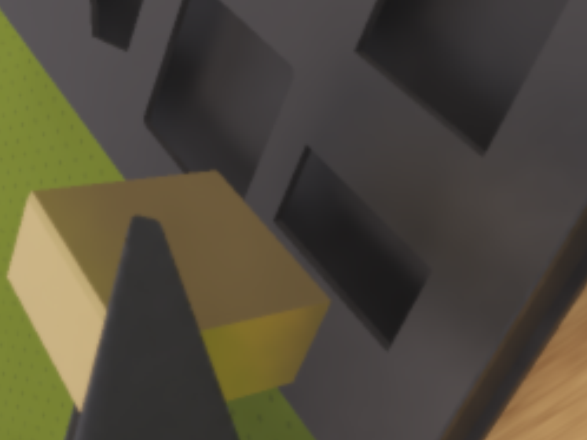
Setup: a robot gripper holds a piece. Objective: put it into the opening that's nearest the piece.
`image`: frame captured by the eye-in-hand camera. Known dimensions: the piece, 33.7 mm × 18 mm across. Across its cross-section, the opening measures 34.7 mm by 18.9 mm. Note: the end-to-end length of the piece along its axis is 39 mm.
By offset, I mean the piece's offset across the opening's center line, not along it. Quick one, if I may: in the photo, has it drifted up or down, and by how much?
Down, 2 mm
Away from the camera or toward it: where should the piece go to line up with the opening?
Toward it
